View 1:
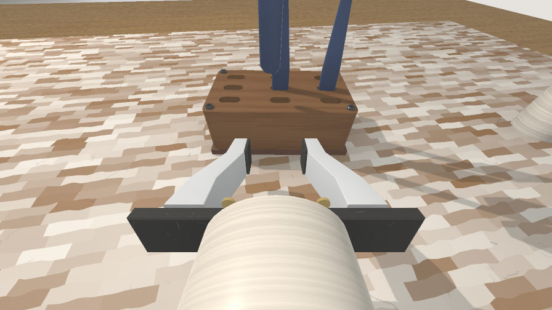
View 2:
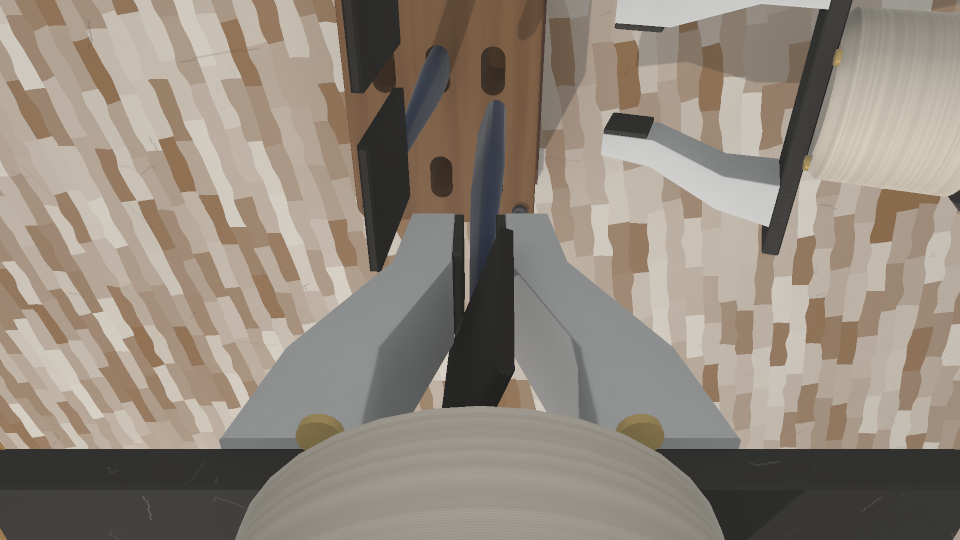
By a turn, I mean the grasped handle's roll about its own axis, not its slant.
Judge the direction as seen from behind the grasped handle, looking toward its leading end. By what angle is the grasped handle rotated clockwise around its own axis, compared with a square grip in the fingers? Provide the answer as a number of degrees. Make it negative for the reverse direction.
19.3
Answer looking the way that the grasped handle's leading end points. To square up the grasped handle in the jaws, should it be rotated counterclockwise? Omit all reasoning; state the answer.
Yes
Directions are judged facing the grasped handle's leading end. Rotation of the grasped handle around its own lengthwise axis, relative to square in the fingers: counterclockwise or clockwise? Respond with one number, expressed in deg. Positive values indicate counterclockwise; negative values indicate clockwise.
19.3
